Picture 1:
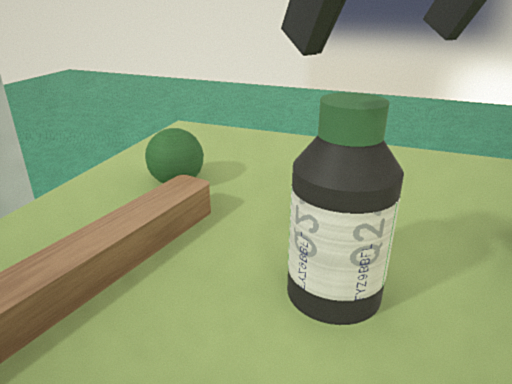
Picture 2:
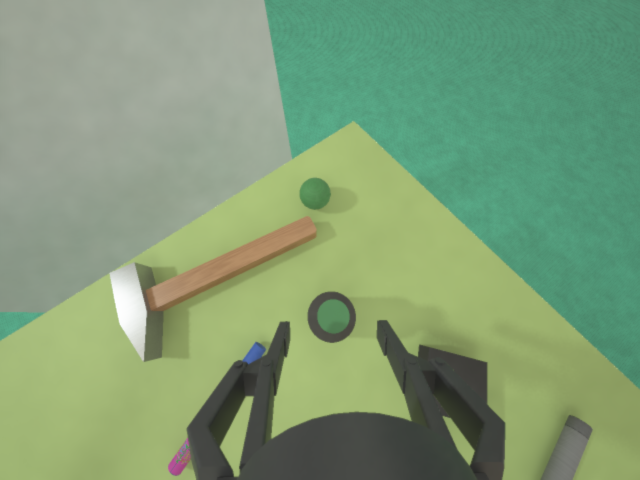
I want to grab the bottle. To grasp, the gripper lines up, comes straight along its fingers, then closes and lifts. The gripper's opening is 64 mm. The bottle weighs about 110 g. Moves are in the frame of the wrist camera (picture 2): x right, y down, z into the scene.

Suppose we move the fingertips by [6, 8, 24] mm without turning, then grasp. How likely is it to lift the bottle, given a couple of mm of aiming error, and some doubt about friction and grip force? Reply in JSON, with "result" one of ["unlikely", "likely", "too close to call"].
{"result": "unlikely"}

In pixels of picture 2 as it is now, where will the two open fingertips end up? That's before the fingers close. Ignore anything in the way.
[301, 328] and [376, 327]

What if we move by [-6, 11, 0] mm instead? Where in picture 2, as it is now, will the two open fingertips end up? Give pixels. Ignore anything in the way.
[282, 345] and [368, 344]

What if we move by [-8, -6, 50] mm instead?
[288, 303] and [354, 302]

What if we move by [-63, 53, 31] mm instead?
[223, 376] and [295, 375]

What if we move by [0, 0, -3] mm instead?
[289, 331] and [377, 330]
